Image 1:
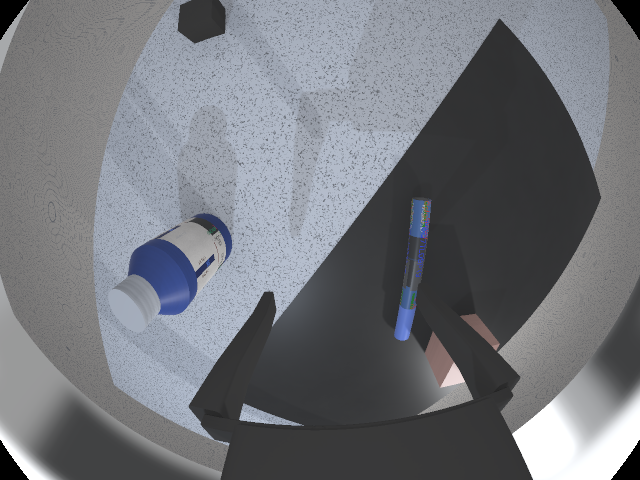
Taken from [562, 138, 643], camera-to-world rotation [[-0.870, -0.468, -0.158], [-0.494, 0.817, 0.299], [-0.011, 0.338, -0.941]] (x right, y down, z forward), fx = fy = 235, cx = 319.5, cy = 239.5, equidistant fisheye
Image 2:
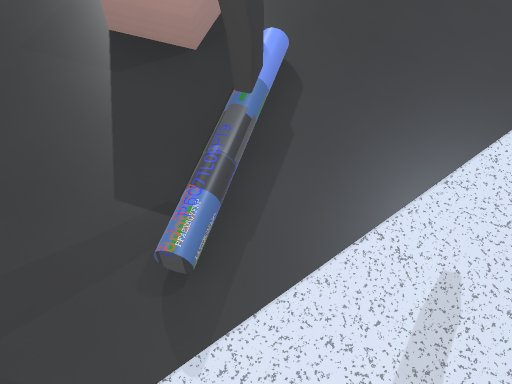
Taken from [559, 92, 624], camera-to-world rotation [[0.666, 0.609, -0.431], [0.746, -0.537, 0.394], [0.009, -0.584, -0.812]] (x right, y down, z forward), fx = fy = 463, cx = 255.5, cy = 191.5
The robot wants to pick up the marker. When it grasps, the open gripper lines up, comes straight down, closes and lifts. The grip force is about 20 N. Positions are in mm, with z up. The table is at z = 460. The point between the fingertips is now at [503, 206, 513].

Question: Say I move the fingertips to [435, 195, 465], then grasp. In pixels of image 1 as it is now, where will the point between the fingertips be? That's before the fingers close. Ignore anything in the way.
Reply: [410, 289]

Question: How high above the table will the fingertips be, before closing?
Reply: 5 mm

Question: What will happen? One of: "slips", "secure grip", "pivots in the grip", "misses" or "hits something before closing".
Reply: secure grip

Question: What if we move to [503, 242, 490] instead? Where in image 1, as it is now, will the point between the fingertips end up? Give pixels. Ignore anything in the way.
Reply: [321, 315]

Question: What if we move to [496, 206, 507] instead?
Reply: [355, 299]

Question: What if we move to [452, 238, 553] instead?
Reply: [388, 391]
